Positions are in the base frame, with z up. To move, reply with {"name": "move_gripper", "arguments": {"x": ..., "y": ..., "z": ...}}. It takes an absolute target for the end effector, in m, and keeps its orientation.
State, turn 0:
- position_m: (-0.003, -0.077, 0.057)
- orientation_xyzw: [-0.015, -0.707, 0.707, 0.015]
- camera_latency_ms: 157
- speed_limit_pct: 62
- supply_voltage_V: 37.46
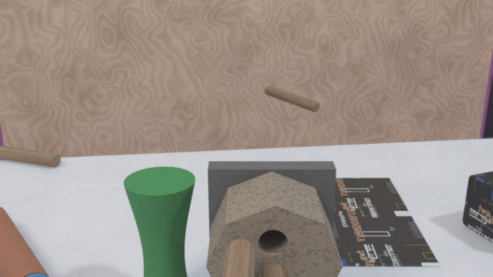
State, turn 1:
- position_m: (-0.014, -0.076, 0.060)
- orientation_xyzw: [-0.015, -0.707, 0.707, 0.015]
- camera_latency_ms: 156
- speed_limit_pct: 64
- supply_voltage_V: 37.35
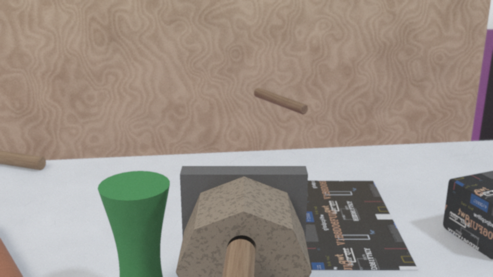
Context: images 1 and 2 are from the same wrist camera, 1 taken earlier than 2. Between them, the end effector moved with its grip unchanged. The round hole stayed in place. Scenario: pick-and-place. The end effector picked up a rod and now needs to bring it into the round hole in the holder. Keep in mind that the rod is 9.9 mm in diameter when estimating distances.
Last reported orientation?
[-0.015, -0.707, 0.707, 0.015]
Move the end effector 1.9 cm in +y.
{"name": "move_gripper", "arguments": {"x": -0.014, "y": -0.057, "z": 0.060}}
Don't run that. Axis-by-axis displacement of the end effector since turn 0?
(-0.011, 0.001, 0.003)
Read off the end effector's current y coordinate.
-0.076
